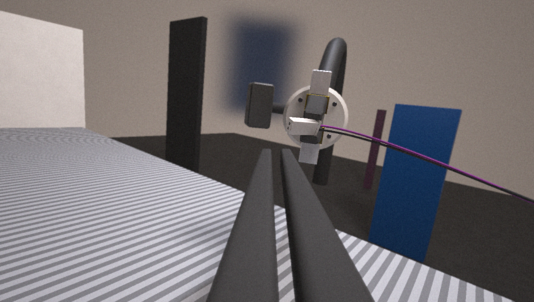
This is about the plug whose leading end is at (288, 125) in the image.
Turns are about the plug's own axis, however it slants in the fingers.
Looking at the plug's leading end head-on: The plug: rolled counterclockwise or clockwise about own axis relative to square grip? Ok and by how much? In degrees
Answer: 18 degrees clockwise
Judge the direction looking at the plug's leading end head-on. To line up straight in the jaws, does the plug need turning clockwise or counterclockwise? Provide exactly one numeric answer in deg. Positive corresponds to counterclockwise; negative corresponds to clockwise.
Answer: 18
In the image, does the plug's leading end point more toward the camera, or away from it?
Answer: Toward
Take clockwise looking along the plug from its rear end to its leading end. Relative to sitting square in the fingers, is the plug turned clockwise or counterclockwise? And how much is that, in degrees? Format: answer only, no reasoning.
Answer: 18 degrees counterclockwise
